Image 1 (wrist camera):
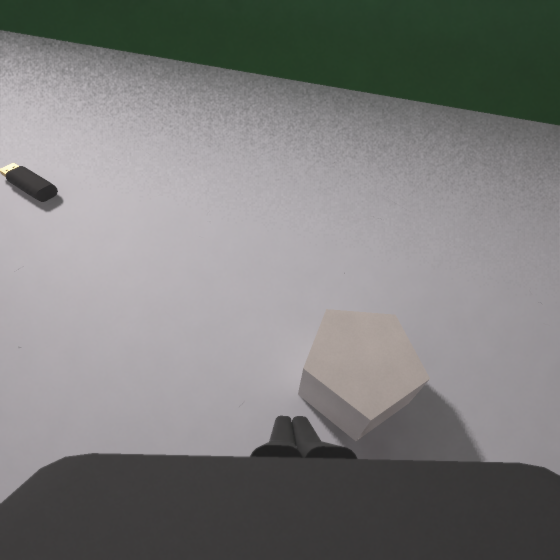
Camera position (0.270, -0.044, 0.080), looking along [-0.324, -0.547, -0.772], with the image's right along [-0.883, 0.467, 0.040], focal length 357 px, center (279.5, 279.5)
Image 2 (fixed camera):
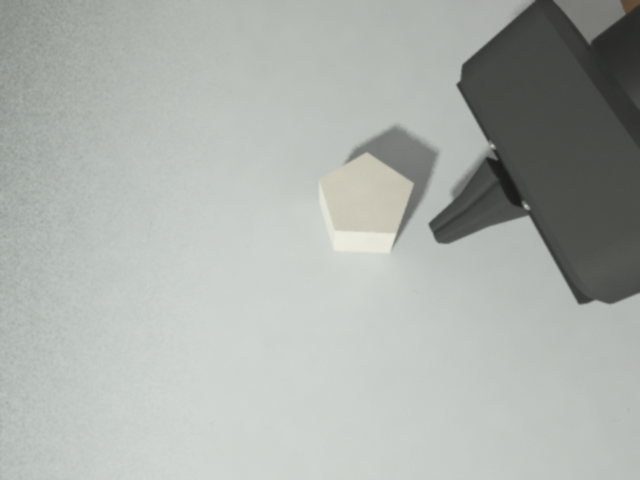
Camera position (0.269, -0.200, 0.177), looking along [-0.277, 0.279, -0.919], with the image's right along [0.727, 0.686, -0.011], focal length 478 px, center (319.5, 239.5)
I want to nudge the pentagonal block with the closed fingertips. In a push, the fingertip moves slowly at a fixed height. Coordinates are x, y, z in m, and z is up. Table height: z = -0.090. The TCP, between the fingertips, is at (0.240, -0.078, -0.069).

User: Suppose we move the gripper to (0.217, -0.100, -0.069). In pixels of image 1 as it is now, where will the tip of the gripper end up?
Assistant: (312, 361)

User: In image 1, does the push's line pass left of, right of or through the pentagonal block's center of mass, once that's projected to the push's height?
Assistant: Left of it

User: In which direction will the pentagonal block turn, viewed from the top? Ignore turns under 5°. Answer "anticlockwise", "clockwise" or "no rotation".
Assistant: clockwise

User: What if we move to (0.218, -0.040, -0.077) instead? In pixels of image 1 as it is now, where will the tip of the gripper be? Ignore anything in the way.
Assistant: (389, 504)

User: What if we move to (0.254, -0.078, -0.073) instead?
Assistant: (261, 451)
